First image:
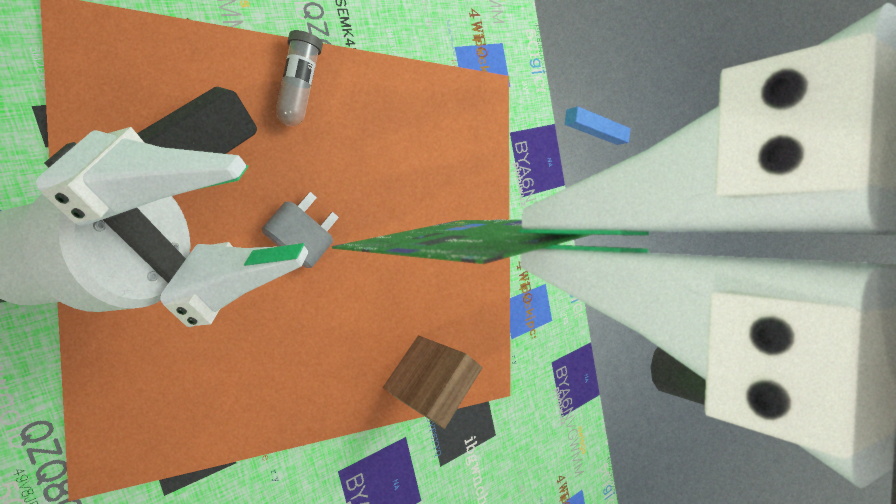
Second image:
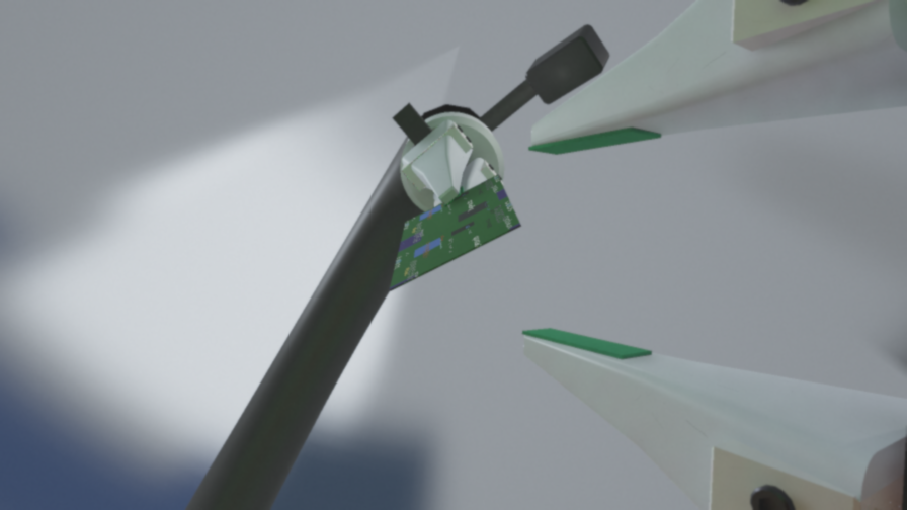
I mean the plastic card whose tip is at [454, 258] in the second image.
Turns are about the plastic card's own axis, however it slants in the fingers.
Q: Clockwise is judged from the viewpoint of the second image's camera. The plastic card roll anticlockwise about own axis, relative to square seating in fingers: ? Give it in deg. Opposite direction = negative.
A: -12

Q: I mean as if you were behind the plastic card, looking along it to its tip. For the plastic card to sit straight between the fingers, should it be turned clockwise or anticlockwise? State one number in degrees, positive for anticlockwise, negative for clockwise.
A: -12
